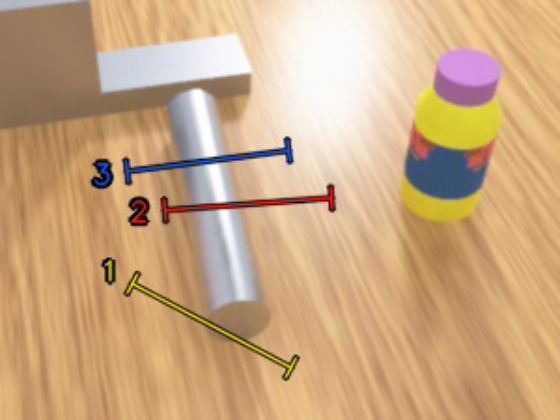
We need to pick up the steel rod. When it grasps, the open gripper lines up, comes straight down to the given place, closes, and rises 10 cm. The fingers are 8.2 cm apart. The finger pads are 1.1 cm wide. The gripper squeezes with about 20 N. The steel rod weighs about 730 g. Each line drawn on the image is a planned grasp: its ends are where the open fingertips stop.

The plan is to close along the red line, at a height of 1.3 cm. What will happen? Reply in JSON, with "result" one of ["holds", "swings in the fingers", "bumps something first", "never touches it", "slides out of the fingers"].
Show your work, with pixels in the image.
Open fingertips: [165, 210] and [331, 198]
Way in: clear.
The fingers overlap it by 1.5 cm from their tips.
Width at the pads: 2.8 cm
Once gripped, the pads press on it head-on.
Weight: about 730 g
Center of mass: [212, 204], 0.1 cm horizontally from the middle of where it's gripped
The pads can hold that.
Answer: {"result": "holds"}
